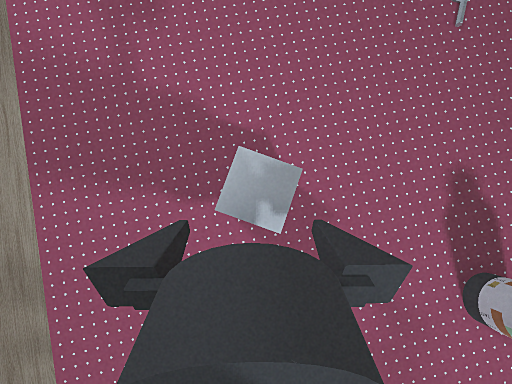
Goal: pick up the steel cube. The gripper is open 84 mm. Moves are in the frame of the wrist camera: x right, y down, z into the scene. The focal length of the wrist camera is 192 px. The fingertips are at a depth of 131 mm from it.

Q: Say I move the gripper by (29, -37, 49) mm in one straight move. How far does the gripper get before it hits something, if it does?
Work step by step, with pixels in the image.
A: Path of the gripper's tip: (251, 225) to (283, 176)
Height above the table: 85 mm to 40 mm
After 38 mm, a finger hits the steel cube at (220, 200).
Answer: About 38 mm

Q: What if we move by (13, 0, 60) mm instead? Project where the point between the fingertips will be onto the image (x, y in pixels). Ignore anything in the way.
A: (265, 214)

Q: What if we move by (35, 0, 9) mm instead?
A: (299, 223)

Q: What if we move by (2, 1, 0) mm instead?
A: (254, 226)

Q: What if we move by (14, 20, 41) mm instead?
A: (267, 240)
